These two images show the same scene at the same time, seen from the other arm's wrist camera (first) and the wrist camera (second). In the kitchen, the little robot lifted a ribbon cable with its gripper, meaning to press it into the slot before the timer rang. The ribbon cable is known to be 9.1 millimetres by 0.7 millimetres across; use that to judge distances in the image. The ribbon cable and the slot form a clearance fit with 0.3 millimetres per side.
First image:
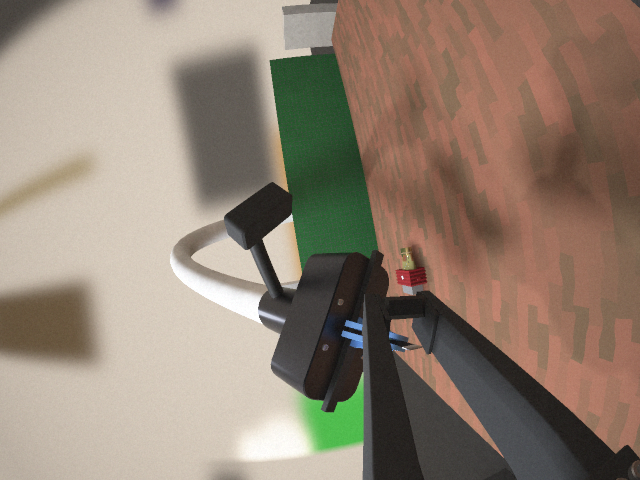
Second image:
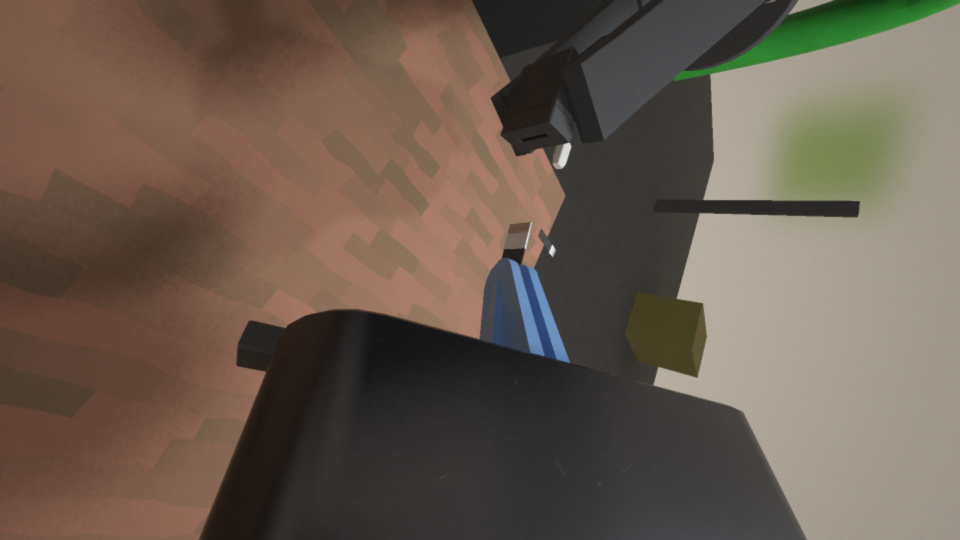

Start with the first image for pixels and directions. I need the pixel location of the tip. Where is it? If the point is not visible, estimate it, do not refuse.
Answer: [416, 348]
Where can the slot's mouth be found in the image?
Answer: [392, 309]
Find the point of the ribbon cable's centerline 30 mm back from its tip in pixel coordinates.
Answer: [395, 341]
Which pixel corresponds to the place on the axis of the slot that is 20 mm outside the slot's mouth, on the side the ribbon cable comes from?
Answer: [383, 310]
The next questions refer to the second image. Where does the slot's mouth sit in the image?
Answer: [533, 138]
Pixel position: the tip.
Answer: [520, 223]
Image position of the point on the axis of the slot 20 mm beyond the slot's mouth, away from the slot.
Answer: [512, 203]
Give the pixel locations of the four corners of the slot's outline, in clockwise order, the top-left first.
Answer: [519, 140], [545, 134], [548, 136], [521, 142]
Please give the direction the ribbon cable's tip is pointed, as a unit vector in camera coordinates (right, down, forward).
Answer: [0.26, -0.92, 0.29]
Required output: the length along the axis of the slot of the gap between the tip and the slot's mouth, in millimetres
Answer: 16 mm
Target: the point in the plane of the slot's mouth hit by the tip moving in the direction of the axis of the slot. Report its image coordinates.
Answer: [533, 182]
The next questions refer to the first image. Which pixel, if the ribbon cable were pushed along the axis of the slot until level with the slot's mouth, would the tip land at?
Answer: [426, 351]
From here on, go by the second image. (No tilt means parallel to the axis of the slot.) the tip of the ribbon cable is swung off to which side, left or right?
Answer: left
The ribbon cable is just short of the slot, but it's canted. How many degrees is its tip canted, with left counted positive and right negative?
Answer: +3°
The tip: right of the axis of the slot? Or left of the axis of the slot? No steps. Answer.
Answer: right
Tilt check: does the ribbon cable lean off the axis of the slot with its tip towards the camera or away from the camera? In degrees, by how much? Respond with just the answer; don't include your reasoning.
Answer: away, 9°
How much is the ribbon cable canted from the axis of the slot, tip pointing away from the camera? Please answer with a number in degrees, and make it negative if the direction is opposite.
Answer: 9
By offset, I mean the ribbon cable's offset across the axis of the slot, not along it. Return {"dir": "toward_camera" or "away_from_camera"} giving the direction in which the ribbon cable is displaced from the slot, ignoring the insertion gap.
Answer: {"dir": "away_from_camera"}
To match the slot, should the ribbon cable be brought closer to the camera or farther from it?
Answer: Closer
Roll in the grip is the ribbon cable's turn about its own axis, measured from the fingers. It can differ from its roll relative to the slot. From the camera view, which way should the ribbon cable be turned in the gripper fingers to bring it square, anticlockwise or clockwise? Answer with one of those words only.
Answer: anticlockwise
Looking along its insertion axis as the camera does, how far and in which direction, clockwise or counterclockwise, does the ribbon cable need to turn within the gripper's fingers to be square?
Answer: It needs to turn 24° counterclockwise in the fingers.
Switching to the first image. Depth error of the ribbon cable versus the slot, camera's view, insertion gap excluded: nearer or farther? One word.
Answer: farther
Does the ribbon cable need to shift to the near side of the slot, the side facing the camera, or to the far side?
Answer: near
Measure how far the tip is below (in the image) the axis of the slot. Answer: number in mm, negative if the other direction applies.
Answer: 20
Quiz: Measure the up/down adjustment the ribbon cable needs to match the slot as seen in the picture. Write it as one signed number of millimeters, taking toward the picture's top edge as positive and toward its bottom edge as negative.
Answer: +20 mm
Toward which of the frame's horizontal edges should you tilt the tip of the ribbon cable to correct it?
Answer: Toward the top edge
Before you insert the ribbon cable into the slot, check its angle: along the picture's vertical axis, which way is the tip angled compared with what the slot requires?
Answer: Down
